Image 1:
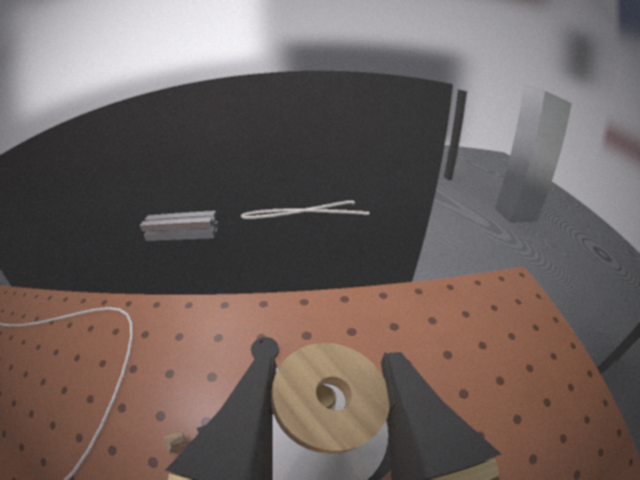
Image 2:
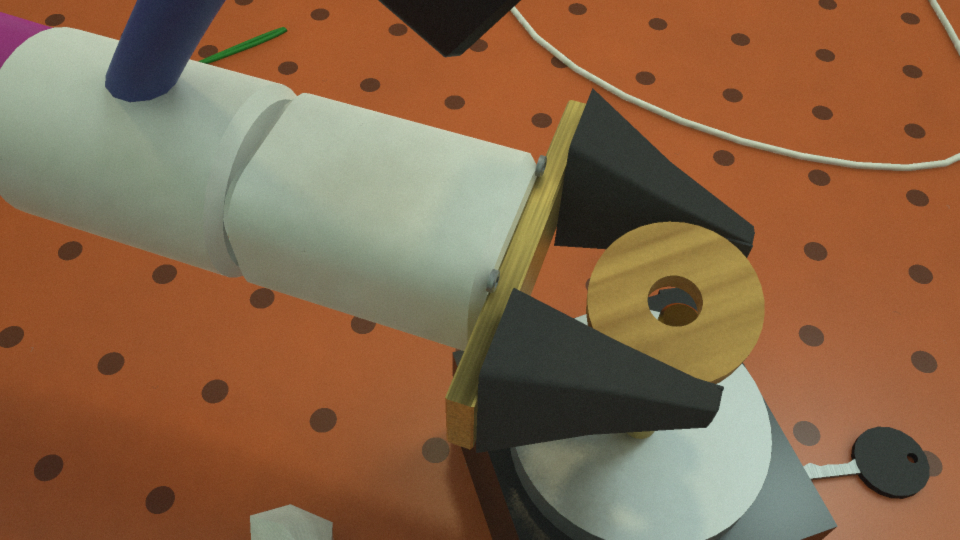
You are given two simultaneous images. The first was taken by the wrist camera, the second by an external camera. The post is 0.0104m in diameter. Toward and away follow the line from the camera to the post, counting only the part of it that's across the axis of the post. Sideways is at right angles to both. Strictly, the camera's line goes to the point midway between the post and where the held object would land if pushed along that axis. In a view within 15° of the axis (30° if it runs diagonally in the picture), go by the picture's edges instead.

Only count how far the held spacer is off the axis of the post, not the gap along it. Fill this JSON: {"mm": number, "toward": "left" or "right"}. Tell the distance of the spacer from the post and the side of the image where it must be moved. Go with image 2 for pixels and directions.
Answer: {"mm": 3.0, "toward": "right"}
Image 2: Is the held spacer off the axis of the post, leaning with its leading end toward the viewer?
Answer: No
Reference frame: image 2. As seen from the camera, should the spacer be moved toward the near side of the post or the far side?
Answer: far
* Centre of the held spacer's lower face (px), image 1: (328, 400)
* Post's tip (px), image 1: (322, 396)
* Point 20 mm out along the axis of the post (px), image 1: (322, 373)
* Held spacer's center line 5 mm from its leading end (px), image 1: (332, 395)
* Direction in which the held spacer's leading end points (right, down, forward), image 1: [-0.24, 0.79, 0.57]
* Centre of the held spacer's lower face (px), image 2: (670, 311)
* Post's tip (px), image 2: (681, 319)
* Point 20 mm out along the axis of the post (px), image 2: (701, 270)
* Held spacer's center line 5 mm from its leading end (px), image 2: (673, 303)
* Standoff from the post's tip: 4.8 mm
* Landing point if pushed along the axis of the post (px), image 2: (666, 322)
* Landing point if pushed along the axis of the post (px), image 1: (327, 404)
